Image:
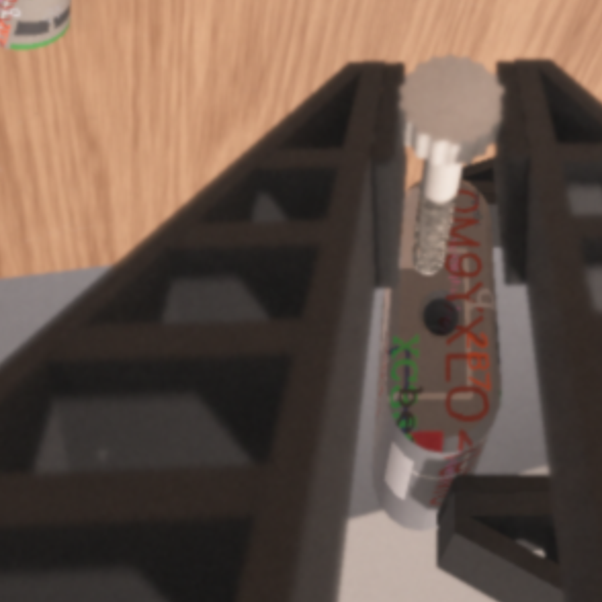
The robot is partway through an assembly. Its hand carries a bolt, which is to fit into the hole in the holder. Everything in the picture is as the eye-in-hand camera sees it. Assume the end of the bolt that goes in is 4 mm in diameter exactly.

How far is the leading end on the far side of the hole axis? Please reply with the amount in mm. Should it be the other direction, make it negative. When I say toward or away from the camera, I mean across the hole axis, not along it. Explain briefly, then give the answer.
Leading end at (427, 257), hole at (441, 314)
Gap along the axis ≈ 16.0 mm
Pushed straight in, it lands at (414, 324)
Its miss has a component of 16.7 px to the near side
Scale that way ≈ 7.91 px/mm
Offset = 16.7 / 7.91 = 2.1 mm
Answer: -2.1
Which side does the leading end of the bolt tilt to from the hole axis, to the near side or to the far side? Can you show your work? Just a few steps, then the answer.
If it were straight, the bolt would be seen about 30° from end-on
It's seen about 24° from end-on
Its back end leans 30 - 24 = 6° to the near side, so its leading end points to the far side
Answer: Far side
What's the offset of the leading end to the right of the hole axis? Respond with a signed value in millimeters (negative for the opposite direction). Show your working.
Leading end at (427, 257), hole at (441, 314)
Gap along the axis ≈ 16.0 mm
Pushed straight in, it lands at (414, 324)
Its miss has a component of 24.3 px left
Scale that way ≈ 7.55 px/mm
Offset = 24.3 / 7.55 = 3.2 mm
Answer: -3.2
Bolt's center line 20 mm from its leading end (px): (441, 169)
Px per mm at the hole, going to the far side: 7.8
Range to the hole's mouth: 11.1 cm
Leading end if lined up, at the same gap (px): (457, 247)
